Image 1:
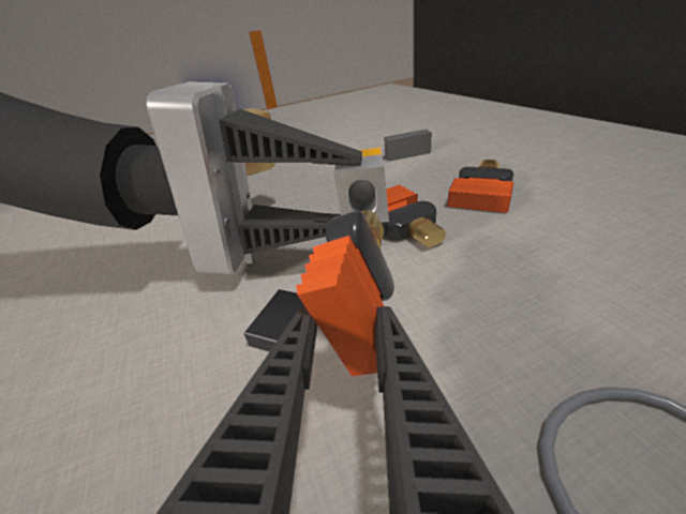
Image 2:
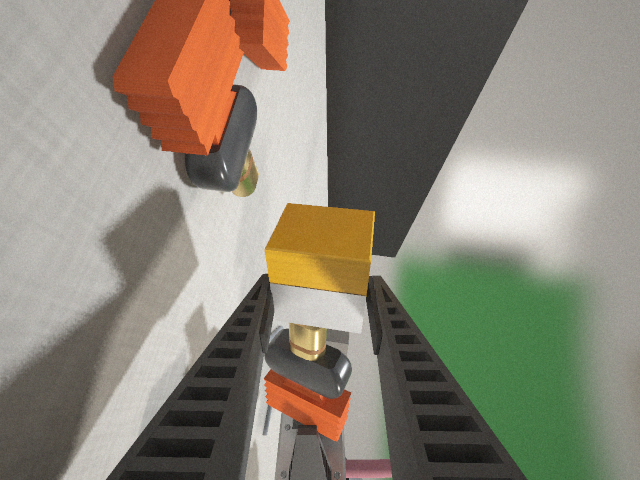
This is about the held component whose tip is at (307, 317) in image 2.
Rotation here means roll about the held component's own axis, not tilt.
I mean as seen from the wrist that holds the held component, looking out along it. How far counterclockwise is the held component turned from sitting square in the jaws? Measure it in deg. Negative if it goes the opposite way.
26

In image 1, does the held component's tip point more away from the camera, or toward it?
away

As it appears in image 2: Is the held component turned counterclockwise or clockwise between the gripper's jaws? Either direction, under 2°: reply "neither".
clockwise

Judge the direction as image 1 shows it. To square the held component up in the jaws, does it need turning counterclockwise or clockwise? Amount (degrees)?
26° clockwise

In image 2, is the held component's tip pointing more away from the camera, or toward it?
toward

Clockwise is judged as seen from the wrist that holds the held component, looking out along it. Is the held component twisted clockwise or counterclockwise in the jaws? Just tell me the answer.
counterclockwise
